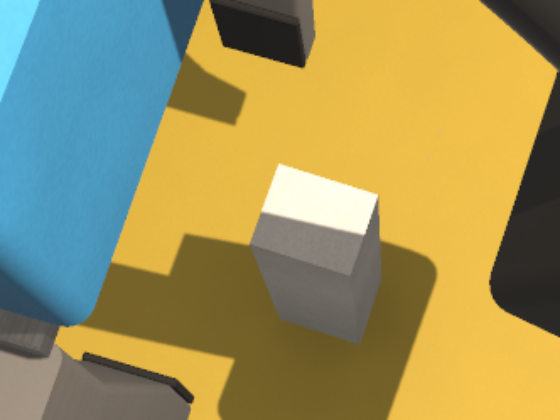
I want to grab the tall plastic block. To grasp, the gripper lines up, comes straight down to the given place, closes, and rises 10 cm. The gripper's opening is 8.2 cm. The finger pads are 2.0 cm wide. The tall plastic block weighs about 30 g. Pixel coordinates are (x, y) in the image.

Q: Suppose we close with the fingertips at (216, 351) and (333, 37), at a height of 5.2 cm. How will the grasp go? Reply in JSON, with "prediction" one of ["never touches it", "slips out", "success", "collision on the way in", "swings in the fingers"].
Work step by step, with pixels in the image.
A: Way in: clear.
The fingers overlap it by 2.5 cm from their tips.
Width at the pads: 2.2 cm
Once gripped, the pads press on it head-on.
Weight: about 30 g
Center of mass: (323, 264), 1.0 cm horizontally from the middle of where it's gripped
The pads can hold that.
Answer: {"prediction": "success"}
